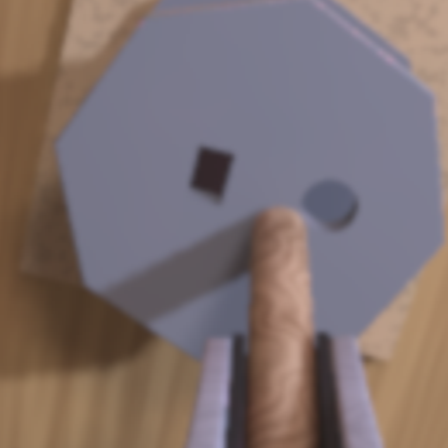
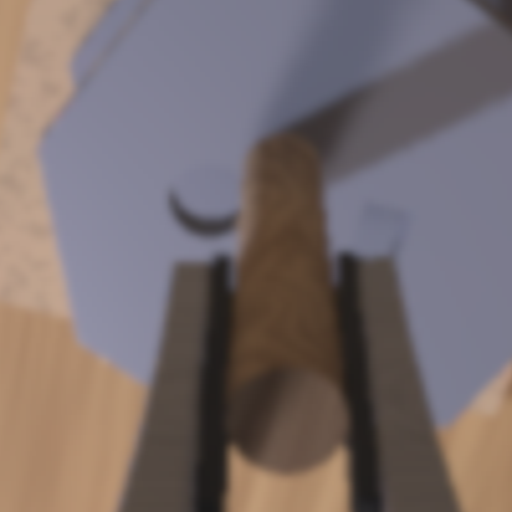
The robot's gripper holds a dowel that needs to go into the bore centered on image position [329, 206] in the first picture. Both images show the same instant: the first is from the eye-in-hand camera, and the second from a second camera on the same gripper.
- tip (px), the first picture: (278, 231)
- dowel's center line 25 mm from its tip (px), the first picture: (280, 297)
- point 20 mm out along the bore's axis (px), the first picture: (335, 244)
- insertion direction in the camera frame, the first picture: [-0.02, -0.39, 0.92]
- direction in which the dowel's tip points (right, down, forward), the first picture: [-0.02, -0.49, 0.87]
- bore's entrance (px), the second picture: (210, 201)
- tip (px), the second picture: (282, 170)
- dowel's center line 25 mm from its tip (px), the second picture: (283, 234)
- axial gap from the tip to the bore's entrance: 0.7 mm
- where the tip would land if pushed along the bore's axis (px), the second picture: (282, 168)
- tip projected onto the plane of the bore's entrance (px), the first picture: (278, 229)

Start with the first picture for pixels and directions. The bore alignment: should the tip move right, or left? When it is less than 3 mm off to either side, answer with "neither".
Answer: right

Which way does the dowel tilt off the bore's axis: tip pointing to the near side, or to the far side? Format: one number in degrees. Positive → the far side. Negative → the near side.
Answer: -6

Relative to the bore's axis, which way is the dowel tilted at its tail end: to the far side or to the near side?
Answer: far side

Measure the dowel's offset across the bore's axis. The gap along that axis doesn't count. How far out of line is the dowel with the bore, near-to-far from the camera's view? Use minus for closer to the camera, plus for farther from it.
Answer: +3.9 mm

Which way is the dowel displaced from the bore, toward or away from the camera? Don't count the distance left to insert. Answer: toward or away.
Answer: away
